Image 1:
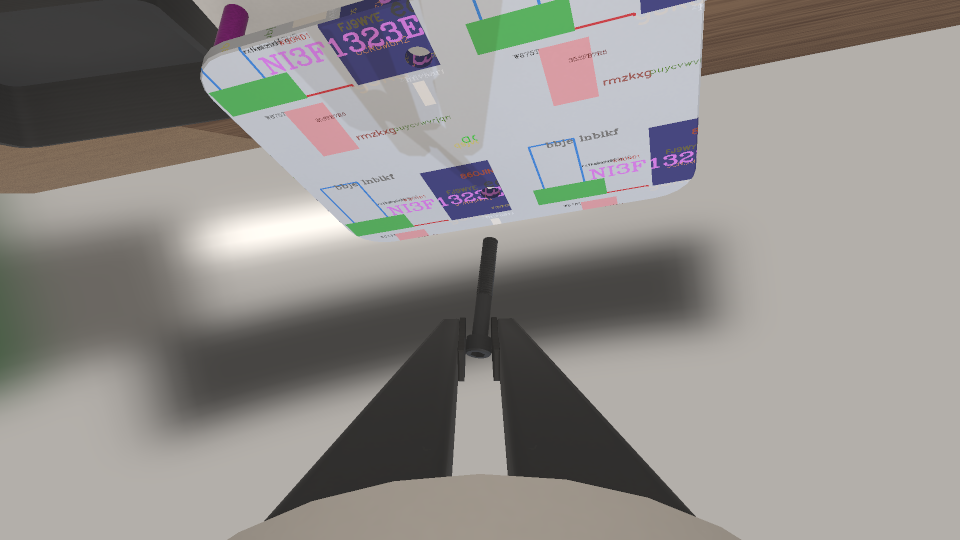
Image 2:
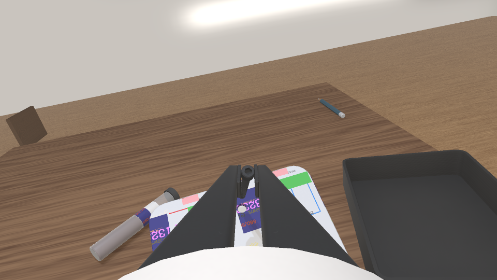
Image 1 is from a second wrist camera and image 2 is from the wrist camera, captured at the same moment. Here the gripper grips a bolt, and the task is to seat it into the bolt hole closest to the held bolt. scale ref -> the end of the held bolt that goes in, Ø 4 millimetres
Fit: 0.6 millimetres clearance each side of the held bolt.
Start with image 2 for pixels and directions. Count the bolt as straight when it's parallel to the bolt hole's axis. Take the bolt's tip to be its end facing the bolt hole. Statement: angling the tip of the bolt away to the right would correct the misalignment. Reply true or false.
true
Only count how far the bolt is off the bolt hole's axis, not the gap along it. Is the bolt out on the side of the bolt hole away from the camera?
Yes
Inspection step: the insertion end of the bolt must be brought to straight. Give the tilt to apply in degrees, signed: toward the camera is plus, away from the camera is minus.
1.7°
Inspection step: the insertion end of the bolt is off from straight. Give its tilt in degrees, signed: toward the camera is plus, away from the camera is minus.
-1.7°
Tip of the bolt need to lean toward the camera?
Yes
